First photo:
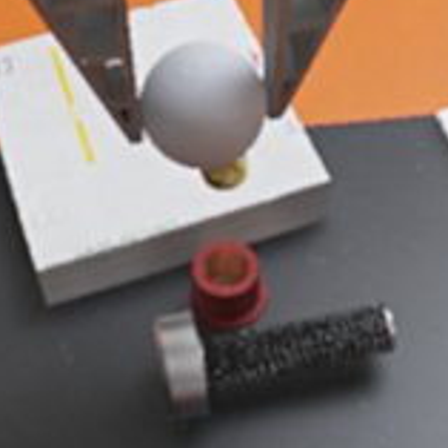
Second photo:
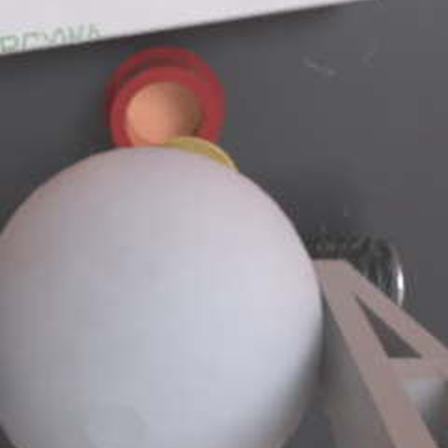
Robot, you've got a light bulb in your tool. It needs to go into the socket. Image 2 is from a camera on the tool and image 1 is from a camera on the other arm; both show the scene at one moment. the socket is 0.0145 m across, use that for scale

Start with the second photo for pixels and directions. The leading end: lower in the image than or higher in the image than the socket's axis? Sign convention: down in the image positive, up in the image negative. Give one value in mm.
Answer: -0.5

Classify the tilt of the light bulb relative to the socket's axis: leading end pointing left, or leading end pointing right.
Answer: right

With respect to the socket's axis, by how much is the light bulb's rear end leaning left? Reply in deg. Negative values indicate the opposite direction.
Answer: 9

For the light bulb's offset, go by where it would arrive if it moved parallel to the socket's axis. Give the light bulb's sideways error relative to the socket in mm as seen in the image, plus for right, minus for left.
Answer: +2.1 mm

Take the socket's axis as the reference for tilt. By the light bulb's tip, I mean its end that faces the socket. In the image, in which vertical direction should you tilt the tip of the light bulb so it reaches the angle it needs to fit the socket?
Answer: Down

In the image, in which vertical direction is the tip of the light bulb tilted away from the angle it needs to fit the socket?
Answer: Up
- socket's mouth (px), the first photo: (225,267)
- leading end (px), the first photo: (225,170)
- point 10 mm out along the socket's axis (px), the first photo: (224,248)
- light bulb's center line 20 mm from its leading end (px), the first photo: (212,131)
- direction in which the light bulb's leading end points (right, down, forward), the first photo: [0.12, 0.57, 0.81]
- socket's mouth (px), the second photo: (165,121)
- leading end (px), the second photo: (188,185)
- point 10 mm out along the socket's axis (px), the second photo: (166,133)
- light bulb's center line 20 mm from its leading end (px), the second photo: (167,256)
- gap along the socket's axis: 45.1 mm
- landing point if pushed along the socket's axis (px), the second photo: (177,118)
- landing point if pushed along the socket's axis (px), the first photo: (232,265)

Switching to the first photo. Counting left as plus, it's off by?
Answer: -2.0 mm
